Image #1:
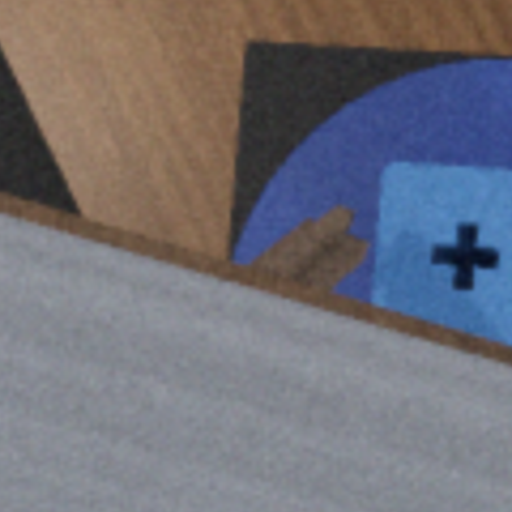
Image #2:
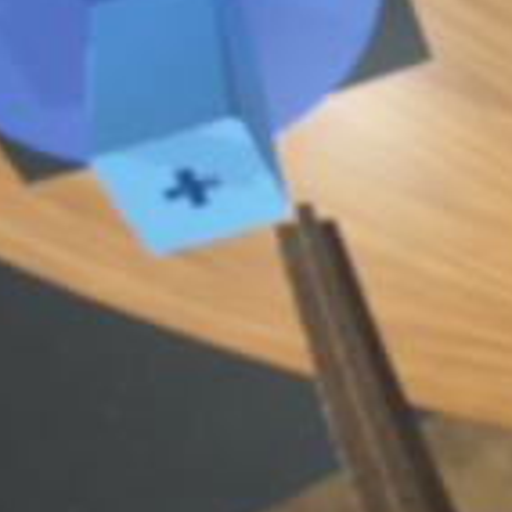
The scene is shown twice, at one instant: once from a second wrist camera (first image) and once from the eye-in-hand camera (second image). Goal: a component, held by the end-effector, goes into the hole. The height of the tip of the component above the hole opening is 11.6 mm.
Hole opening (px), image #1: (464, 256)
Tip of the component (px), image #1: (336, 238)
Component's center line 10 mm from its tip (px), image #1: (312, 258)
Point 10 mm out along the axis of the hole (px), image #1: (457, 252)
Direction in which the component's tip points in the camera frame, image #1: [0.29, -0.25, 0.92]
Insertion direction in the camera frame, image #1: [0.19, 0.02, 0.98]
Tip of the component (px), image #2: (305, 227)
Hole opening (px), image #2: (192, 189)
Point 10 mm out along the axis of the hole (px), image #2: (200, 246)
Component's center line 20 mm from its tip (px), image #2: (336, 322)
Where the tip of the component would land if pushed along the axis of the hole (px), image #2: (290, 162)
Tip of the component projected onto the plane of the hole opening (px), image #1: (350, 243)

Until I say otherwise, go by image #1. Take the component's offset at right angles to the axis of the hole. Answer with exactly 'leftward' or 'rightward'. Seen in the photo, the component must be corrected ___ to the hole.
rightward

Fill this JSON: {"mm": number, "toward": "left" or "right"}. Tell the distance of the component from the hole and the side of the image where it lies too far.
{"mm": 13, "toward": "left"}

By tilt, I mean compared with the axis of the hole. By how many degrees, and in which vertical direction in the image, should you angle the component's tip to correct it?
15° down

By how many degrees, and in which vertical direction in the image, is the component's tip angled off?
15° up

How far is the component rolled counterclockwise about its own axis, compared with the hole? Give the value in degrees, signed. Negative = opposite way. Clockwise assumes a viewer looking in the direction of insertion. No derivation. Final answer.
-18

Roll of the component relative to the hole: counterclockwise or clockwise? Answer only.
Clockwise

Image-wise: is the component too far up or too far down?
Too far up

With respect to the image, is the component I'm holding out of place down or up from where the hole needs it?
up

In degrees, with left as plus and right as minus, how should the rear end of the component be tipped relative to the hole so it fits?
-7°

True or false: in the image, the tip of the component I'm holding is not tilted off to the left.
True
